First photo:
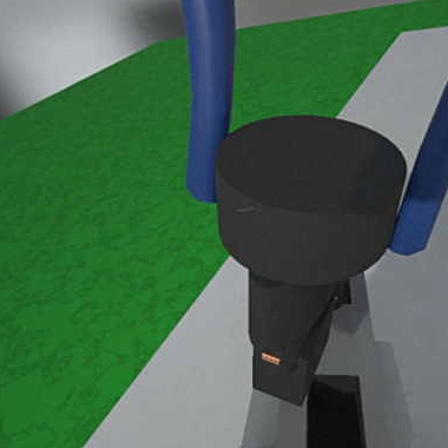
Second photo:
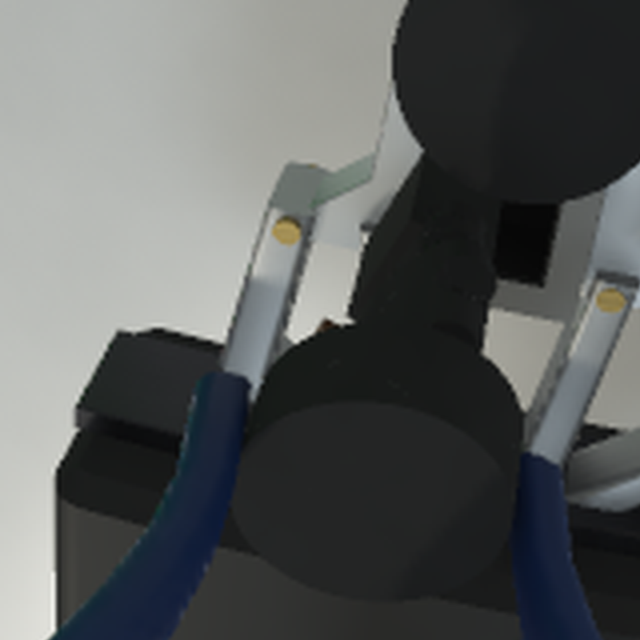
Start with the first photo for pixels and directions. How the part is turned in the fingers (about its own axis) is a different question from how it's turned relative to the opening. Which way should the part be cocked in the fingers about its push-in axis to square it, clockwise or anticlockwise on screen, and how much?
anticlockwise, 8°
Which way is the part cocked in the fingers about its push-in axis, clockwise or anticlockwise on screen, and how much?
clockwise, 8°
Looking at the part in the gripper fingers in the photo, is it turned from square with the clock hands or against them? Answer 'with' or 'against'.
with
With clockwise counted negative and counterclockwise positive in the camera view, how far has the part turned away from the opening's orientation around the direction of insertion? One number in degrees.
-19°
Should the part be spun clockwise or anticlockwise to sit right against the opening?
anticlockwise
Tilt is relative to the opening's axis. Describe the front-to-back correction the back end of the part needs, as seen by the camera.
Leaning away from the camera
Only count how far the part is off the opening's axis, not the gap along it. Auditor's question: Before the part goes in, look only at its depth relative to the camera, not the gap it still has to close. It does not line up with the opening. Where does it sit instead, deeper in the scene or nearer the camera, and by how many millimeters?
Deeper in the scene, 5.2 mm
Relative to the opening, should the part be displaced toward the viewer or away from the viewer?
Toward the viewer
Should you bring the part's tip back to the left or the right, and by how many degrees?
The right, 3°
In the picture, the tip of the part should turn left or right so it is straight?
right
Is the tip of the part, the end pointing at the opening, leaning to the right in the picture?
No
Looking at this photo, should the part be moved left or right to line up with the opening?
It should be moved right.
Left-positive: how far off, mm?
10.8 mm
